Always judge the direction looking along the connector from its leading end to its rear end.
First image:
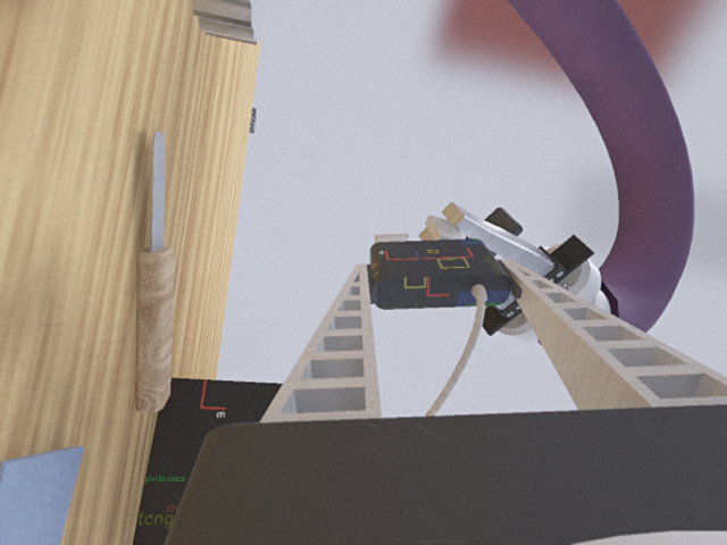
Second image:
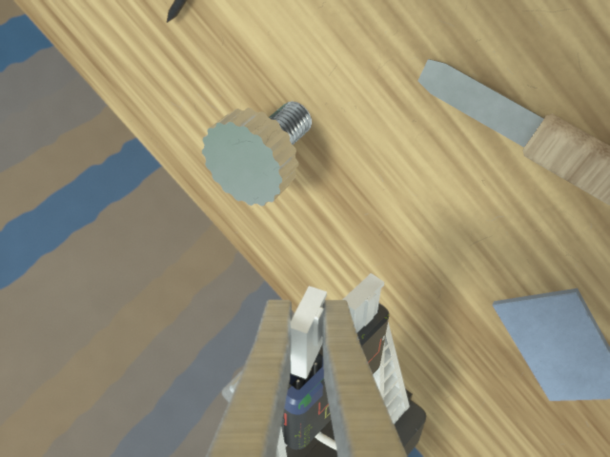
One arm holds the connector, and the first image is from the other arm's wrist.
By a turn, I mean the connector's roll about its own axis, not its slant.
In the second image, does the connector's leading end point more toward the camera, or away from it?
Away

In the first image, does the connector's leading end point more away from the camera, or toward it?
Toward

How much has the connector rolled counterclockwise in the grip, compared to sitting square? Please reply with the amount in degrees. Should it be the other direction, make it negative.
22
